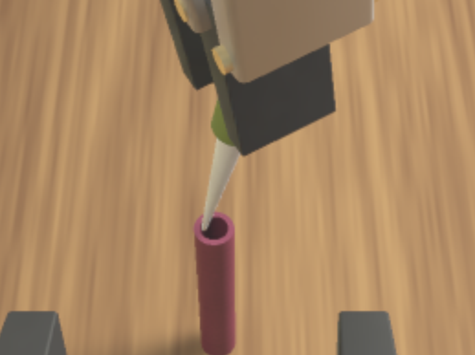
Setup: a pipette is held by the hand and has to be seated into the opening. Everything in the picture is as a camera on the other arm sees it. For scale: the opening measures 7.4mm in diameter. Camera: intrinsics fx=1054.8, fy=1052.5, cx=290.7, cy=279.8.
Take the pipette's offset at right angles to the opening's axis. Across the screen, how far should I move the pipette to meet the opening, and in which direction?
2.5 mm to the right
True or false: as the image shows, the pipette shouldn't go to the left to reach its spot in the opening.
True
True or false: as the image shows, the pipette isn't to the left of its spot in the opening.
False
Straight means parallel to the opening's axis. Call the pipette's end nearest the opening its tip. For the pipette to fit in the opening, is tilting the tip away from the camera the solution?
No
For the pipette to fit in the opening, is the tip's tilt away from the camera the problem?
Yes
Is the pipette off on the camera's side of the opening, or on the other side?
the camera's side
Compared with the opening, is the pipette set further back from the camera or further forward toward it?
Further forward
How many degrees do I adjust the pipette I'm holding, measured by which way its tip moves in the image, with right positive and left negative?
11°
